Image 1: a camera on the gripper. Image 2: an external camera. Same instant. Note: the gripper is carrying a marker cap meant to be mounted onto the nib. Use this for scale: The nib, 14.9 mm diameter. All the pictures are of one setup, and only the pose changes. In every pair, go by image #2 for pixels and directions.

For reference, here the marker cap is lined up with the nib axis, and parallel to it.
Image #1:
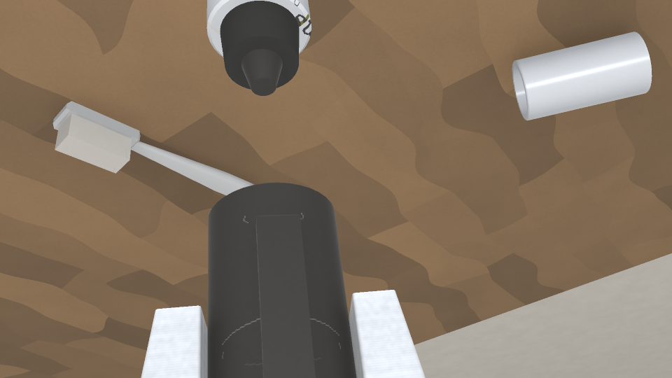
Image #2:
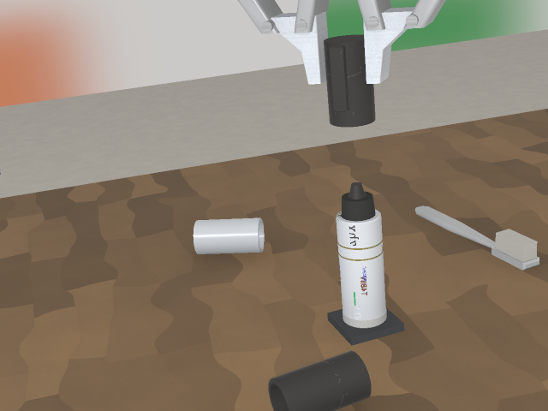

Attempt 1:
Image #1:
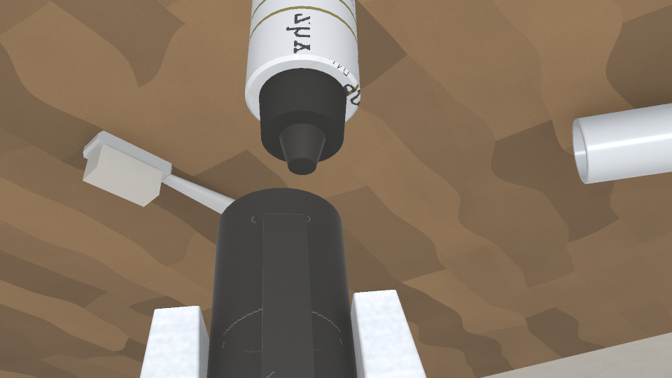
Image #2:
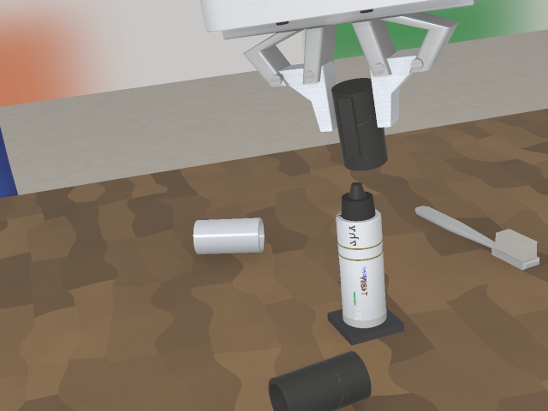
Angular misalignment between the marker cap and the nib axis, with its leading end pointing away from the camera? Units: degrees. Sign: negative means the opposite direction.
6

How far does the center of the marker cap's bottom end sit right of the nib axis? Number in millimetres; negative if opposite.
5

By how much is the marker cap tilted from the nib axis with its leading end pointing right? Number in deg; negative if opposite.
5
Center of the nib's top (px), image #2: [356, 183]
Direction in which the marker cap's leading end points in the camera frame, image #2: [0.19, 0.88, 0.44]

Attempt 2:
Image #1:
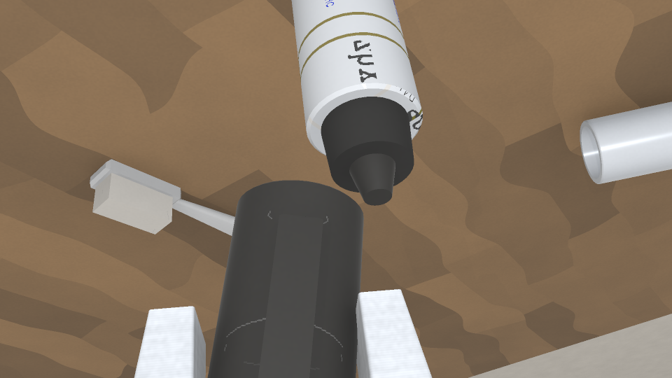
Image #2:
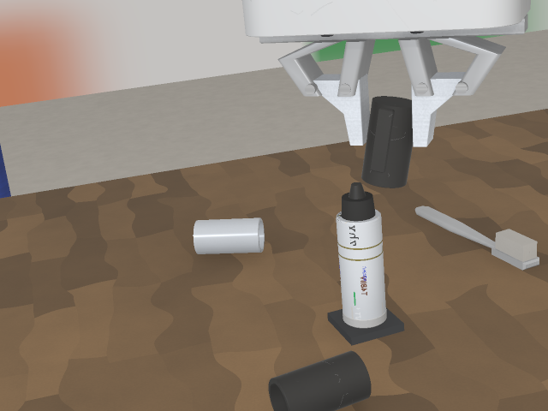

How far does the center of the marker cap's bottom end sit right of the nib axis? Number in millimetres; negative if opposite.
12

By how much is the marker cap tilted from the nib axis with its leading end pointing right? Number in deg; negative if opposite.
-11
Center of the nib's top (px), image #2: [356, 183]
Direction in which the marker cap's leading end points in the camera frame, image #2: [-0.09, 0.93, 0.35]
